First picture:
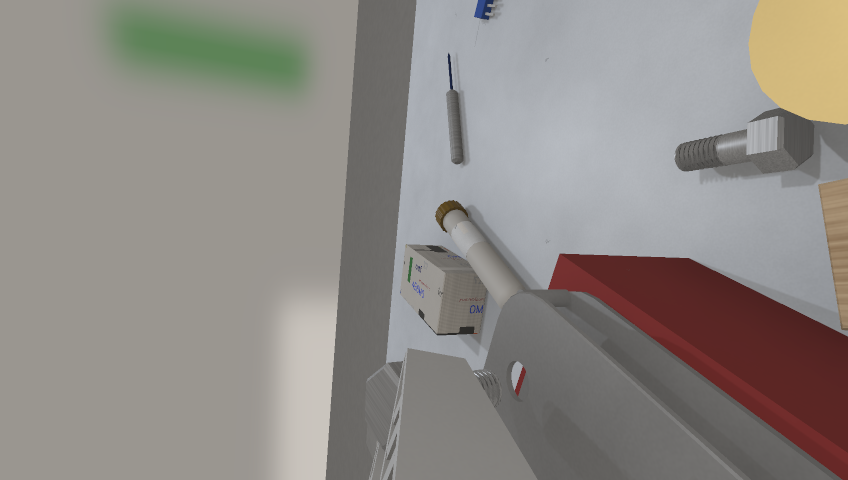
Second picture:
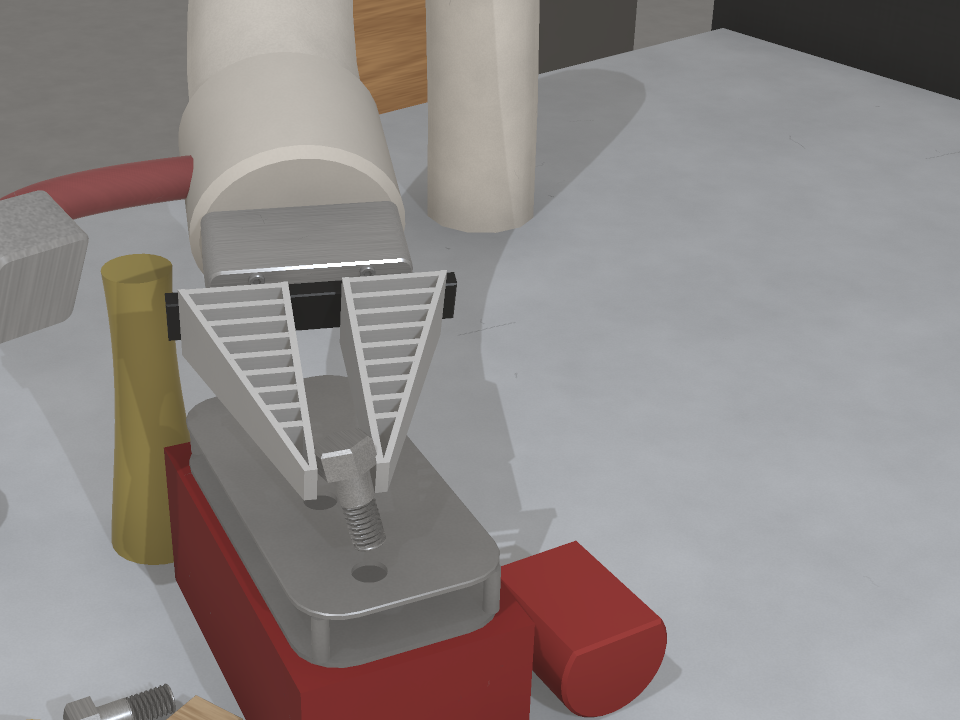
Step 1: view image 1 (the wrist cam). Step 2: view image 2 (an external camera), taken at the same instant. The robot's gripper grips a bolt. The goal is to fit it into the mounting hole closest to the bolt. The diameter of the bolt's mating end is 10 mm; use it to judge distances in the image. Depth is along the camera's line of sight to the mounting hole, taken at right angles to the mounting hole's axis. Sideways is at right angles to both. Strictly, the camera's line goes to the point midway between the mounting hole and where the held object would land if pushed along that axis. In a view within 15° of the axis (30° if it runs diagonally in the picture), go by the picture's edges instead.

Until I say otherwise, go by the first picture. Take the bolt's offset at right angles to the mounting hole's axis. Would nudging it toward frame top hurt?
No
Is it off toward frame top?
No
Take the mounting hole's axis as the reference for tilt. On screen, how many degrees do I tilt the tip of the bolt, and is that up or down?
2.4°, down
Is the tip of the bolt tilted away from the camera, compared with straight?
Yes
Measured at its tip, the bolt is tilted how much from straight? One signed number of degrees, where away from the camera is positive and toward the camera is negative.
+16.6°
